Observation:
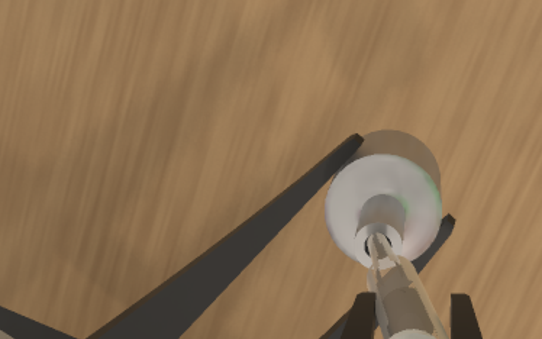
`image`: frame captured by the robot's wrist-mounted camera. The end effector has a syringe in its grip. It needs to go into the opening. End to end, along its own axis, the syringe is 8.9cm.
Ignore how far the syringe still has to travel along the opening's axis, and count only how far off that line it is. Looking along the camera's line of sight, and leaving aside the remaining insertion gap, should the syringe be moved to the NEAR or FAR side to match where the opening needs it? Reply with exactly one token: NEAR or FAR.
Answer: FAR

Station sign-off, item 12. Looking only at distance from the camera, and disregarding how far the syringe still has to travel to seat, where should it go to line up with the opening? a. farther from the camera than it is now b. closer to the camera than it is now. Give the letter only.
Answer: a

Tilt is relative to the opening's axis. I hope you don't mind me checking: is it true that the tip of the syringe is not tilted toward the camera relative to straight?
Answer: Yes

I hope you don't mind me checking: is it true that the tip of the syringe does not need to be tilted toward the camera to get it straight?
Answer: No

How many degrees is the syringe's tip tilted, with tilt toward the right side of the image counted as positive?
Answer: -8°

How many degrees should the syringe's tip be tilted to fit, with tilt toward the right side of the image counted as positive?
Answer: 8°
